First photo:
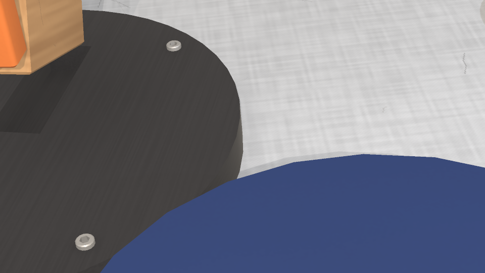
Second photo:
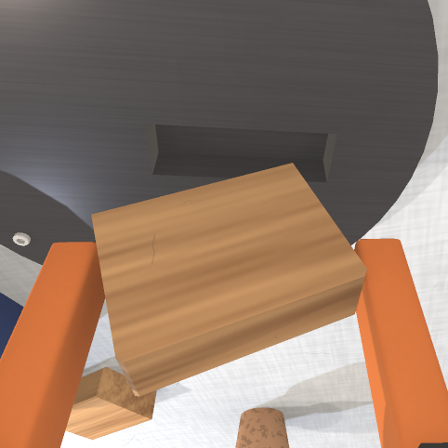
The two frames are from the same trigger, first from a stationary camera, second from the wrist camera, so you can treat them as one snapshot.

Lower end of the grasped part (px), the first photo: (34, 58)
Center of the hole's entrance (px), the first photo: (42, 85)
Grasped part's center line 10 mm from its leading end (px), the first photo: (31, 21)
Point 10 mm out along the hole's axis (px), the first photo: (35, 56)
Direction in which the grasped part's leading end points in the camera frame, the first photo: [0.01, 0.96, 0.27]
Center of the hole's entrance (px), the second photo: (241, 155)
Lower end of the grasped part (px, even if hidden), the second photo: (201, 208)
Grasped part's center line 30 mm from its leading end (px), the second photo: (246, 315)
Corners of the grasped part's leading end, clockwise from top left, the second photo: (95, 213), (288, 164), (286, 204), (111, 253)
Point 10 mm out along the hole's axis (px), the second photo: (240, 181)
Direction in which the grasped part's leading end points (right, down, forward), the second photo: [-0.38, -0.65, 0.65]
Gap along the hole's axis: 15 mm
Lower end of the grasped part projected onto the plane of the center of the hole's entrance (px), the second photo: (206, 166)
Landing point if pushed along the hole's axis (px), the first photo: (45, 103)
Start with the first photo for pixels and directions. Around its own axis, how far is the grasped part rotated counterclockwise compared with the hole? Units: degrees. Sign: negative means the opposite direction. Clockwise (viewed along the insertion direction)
+4
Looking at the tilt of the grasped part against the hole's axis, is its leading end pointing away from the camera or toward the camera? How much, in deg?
Toward, 19°
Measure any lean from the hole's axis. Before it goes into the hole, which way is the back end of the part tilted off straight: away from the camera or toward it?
The back end is tilted 19° away from the camera.
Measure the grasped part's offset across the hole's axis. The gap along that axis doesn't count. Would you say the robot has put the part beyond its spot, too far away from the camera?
No
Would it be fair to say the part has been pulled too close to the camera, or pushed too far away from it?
pulled
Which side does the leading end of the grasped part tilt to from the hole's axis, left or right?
Left
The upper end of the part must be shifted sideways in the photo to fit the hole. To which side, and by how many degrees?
Left, 9°
